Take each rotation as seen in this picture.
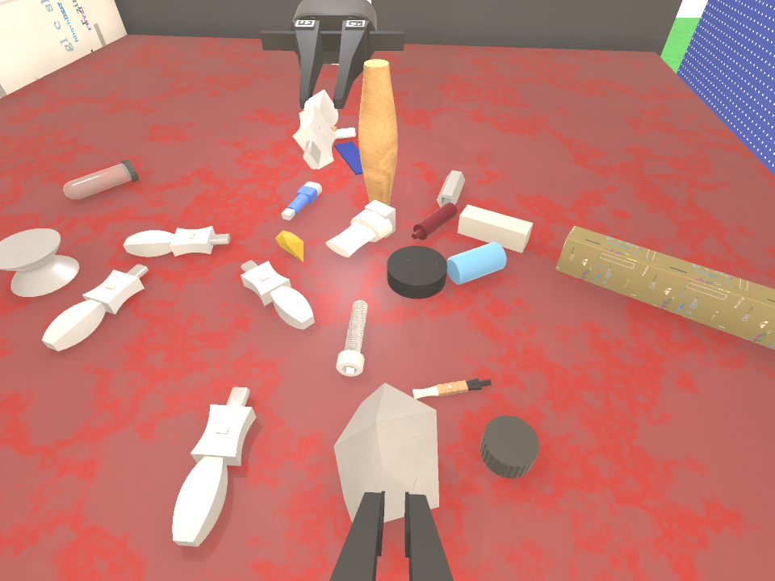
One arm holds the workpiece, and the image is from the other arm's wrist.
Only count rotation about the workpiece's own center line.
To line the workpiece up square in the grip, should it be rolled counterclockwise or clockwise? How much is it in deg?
Clockwise, 30°
